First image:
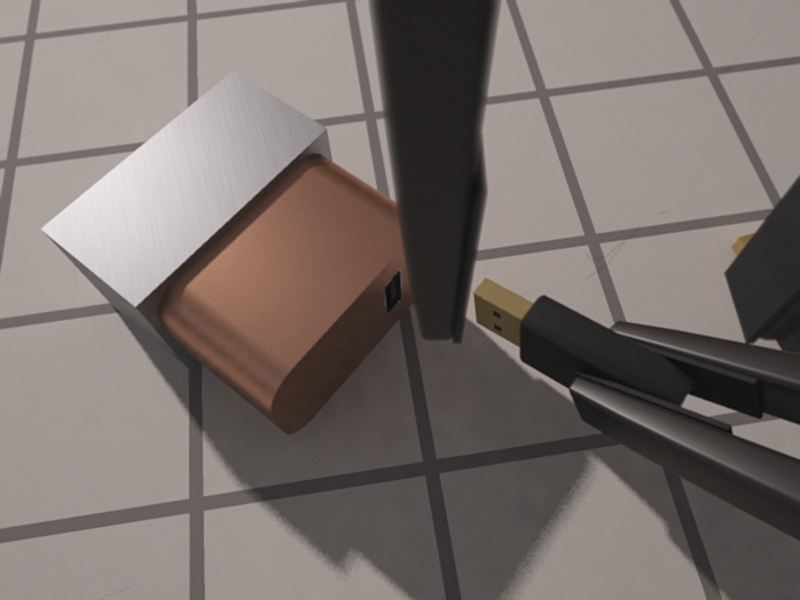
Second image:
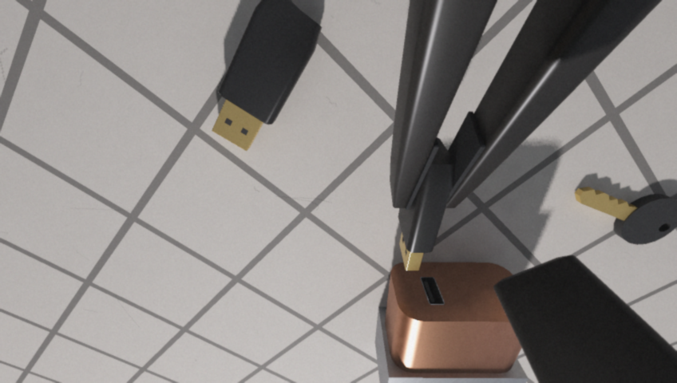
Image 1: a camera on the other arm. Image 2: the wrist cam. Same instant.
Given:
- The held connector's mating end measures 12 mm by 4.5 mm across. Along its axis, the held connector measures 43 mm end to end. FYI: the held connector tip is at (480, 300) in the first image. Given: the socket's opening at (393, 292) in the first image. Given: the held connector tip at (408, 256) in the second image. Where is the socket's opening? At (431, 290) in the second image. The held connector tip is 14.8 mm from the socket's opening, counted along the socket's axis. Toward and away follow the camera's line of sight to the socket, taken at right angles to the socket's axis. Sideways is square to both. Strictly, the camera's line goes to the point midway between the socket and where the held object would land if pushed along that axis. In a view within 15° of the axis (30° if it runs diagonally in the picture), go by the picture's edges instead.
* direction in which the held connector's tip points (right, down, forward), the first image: [-0.77, -0.46, 0.44]
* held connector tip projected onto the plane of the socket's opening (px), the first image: (423, 262)
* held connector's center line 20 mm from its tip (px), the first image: (565, 347)

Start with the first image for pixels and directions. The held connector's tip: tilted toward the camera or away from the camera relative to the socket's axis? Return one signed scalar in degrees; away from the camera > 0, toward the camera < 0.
9

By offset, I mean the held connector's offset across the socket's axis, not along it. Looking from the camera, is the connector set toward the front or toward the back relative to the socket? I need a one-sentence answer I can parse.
It is set toward the back.

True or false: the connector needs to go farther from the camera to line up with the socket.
False

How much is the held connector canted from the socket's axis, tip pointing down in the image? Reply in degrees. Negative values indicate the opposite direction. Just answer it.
4

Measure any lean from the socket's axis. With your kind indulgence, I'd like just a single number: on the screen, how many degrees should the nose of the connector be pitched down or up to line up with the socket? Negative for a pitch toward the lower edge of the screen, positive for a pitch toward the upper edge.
+4°
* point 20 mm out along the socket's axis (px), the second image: (441, 247)
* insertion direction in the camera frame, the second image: [0.00, 0.88, 0.47]
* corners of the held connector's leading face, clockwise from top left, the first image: (485, 276), (487, 307), (475, 323), (472, 292)
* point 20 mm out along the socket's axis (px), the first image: (472, 347)

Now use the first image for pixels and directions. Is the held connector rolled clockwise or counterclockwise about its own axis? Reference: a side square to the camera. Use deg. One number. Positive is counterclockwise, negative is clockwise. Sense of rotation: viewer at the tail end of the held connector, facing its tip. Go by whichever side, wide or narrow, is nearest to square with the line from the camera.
-26
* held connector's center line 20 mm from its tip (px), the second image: (418, 214)
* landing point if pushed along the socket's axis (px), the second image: (403, 287)
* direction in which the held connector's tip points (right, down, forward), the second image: [0.01, 0.79, 0.61]
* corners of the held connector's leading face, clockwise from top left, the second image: (399, 243), (411, 243), (419, 271), (405, 271)

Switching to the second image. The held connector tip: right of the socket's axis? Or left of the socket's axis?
left

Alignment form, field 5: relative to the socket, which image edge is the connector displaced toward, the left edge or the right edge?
Left edge
